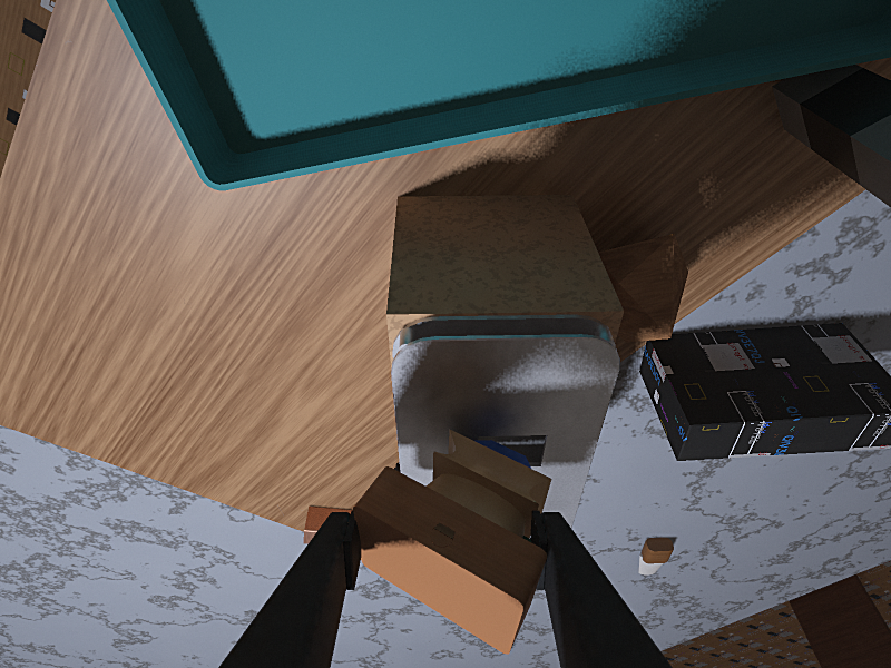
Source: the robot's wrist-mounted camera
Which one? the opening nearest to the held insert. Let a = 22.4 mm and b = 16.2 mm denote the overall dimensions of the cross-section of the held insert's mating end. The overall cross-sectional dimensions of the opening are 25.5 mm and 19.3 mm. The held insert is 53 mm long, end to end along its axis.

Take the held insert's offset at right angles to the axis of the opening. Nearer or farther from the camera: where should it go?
farther
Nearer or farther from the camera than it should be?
nearer
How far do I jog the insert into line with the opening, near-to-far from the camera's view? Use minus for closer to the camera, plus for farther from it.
+5 mm
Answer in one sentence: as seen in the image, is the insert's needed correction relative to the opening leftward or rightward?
Its needed correction is rightward.
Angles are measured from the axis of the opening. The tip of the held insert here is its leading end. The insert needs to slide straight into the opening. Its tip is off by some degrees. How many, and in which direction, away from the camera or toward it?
6 degrees, away from the camera.
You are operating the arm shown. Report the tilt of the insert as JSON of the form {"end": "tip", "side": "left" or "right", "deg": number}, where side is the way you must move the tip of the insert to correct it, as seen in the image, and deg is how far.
{"end": "tip", "side": "left", "deg": 31}
